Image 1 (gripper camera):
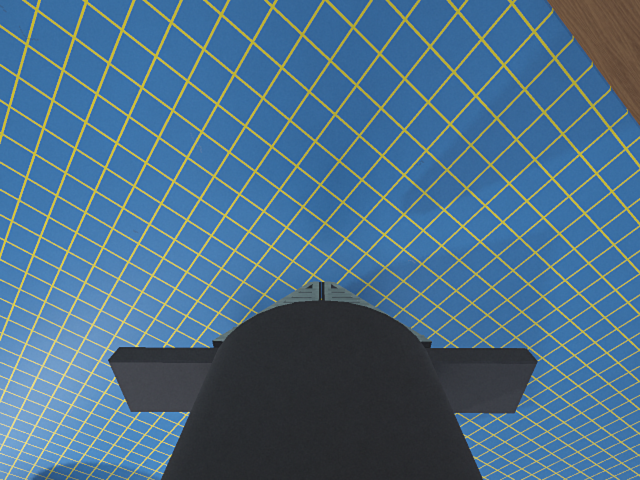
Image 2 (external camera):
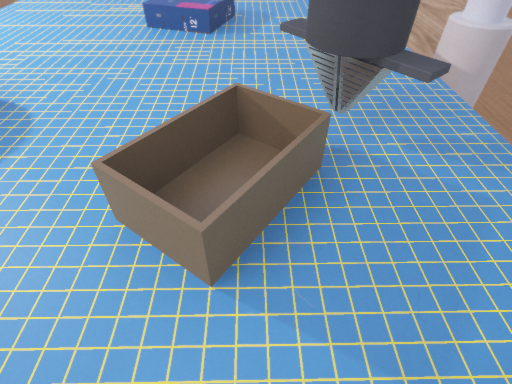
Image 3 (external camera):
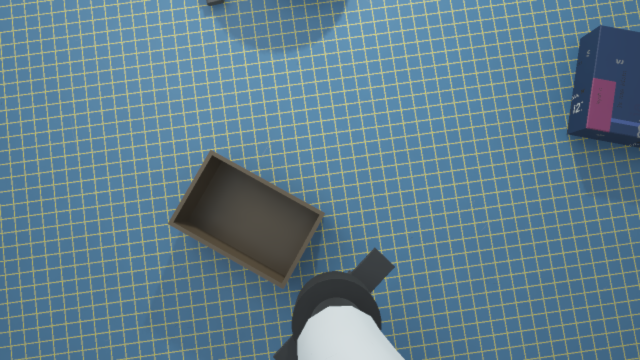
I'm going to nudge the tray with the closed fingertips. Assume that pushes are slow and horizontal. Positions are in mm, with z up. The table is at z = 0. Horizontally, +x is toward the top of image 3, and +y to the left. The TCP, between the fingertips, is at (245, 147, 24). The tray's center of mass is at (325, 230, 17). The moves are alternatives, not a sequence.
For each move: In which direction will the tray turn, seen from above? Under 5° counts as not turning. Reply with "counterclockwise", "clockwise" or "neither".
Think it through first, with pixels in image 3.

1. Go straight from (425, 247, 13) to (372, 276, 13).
Center of mass: (251, 218)
Path: (237, 122) to (208, 172)
Looking along the push, its line passes 63 mm right of the center of mass.
Pushing on the right turns it counterclockwise.
Answer: counterclockwise

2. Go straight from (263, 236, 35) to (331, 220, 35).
Center of mass: (251, 218)
Path: (240, 281) to (258, 211)
Looking along the push, its line passes 8 mm right of the center of mass.
Pushing on the right turns it counterclockwise.
Answer: counterclockwise

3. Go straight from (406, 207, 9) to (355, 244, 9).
Center of mass: (251, 218)
Path: (274, 140) to (238, 188)
Looking along the push, its line passes 30 mm right of the center of mass.
Pushing on the right turns it counterclockwise.
Answer: counterclockwise

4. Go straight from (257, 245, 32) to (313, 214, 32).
Center of mass: (251, 218)
Path: (232, 288) to (264, 230)
Looking along the push, its line passes 19 mm right of the center of mass.
Pushing on the right turns it counterclockwise.
Answer: counterclockwise

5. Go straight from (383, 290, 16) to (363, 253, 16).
Center of mass: (251, 218)
Path: (194, 161) to (229, 180)
Looking along the push, its line passes 22 mm left of the center of mass.
Pushing on the left turns it clockwise.
Answer: clockwise
